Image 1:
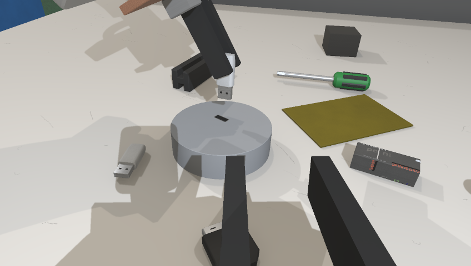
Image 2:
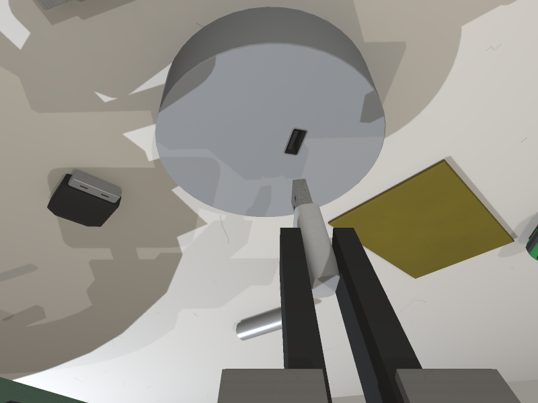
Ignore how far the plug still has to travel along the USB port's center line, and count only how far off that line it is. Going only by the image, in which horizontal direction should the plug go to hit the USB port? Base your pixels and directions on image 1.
Leftward
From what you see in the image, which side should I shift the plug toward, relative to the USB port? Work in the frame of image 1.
The left
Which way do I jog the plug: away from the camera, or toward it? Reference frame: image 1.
away
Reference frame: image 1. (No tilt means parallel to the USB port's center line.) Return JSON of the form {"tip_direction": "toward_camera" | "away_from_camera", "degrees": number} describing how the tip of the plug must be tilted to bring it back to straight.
{"tip_direction": "away_from_camera", "degrees": 6}
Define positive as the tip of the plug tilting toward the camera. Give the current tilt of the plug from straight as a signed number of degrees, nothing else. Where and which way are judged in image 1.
6
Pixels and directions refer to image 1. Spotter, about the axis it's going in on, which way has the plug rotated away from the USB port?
Counterclockwise
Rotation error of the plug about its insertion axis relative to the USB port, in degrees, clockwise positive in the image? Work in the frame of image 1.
-14
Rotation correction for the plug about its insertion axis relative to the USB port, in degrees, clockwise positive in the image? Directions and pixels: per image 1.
+14
